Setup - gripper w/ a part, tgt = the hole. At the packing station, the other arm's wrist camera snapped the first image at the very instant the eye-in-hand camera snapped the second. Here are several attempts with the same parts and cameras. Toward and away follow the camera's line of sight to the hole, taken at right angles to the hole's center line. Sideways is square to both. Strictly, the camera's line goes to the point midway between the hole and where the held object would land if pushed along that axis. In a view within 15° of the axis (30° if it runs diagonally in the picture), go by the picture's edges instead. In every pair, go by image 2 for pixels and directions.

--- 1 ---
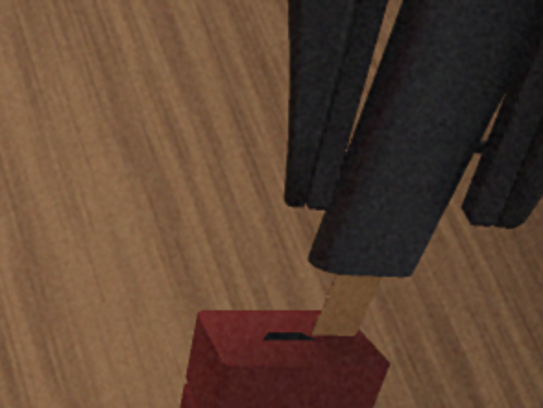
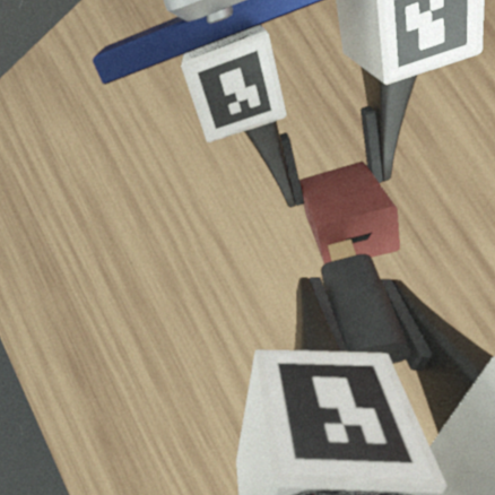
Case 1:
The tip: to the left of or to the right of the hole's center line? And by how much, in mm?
Left, 4 mm
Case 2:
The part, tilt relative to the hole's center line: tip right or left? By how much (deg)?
Right, 5°
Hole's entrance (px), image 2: (359, 238)

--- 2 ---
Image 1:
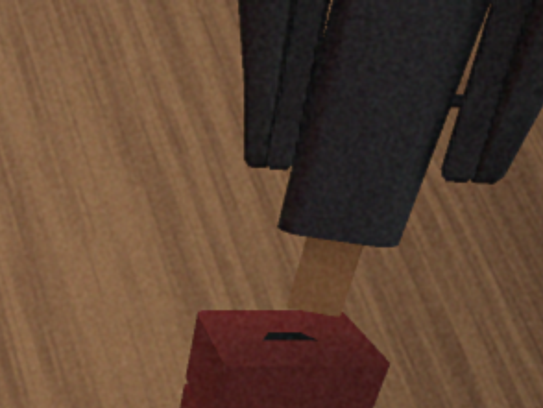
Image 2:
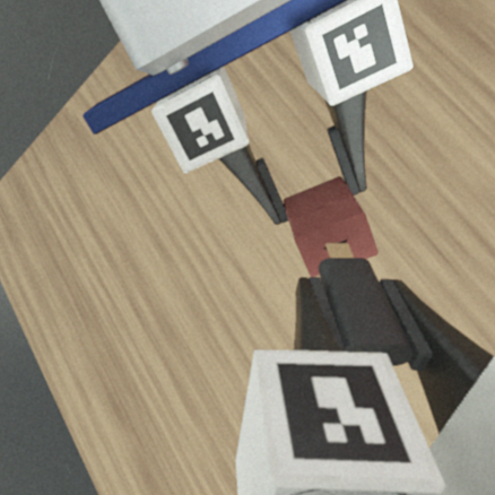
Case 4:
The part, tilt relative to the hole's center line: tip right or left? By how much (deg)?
Right, 2°
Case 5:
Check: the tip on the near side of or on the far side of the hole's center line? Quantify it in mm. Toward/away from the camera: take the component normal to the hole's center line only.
Near side, 4 mm
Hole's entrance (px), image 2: (336, 246)
